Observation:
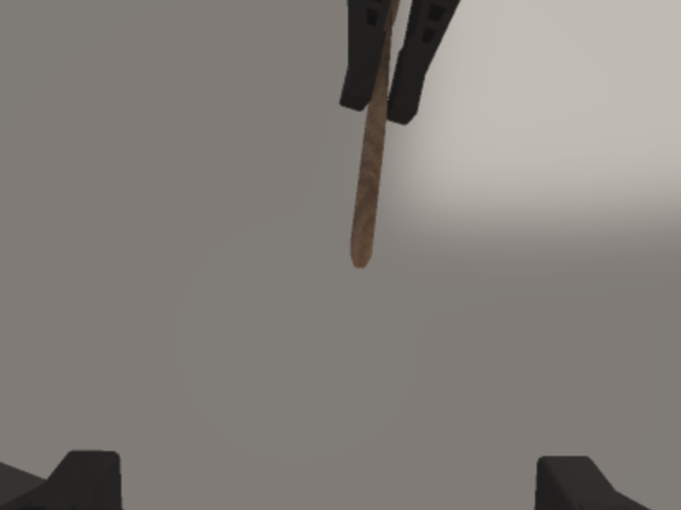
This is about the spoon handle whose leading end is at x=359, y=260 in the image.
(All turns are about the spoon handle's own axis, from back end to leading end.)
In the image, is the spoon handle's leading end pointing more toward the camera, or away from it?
Toward
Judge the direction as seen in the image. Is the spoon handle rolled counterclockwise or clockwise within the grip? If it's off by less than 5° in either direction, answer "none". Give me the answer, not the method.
Counterclockwise
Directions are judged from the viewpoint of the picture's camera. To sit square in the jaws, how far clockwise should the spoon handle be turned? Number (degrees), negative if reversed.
18.0
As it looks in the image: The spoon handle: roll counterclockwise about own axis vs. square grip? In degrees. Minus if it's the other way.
18.0
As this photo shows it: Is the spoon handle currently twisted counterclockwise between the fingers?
Yes
